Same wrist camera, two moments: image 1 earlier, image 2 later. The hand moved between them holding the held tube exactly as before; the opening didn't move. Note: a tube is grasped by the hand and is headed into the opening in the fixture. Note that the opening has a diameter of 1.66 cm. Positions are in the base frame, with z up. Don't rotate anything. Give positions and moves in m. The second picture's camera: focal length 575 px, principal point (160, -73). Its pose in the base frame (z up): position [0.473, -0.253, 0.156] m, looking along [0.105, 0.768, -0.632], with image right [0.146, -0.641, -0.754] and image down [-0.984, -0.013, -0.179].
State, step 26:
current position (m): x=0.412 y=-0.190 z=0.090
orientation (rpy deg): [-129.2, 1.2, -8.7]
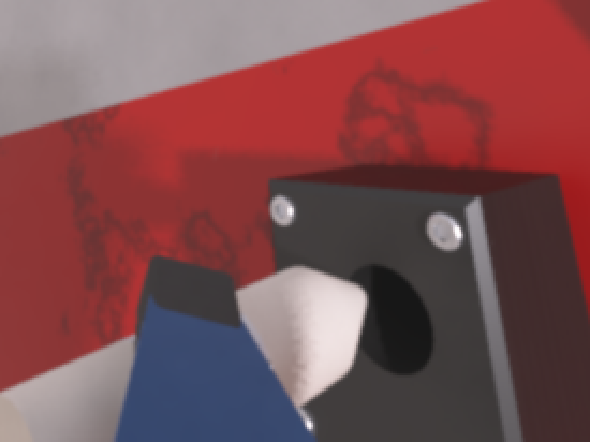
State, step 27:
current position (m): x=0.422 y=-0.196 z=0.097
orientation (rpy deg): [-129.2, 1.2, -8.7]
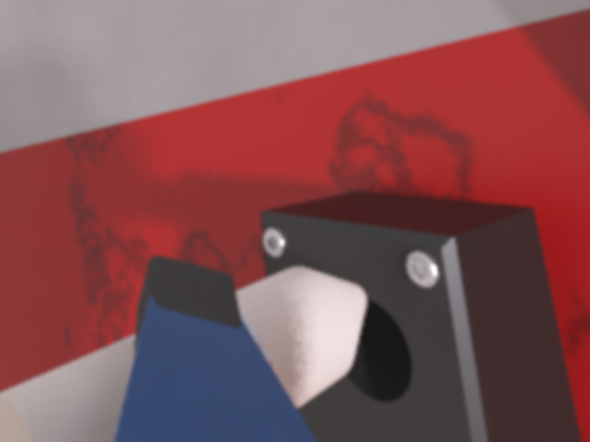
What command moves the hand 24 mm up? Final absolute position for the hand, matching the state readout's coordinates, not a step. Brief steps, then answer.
Now at x=0.422 y=-0.196 z=0.097
Move by x=0.000 y=0.000 z=0.024
x: 0.422 + 0.000 = 0.422
y: -0.196 + 0.000 = -0.196
z: 0.097 + 0.024 = 0.121
=> x=0.422 y=-0.196 z=0.121
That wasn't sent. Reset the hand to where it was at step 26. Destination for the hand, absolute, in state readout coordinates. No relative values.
x=0.412 y=-0.190 z=0.090
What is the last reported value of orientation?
[-129.2, 1.2, -8.7]
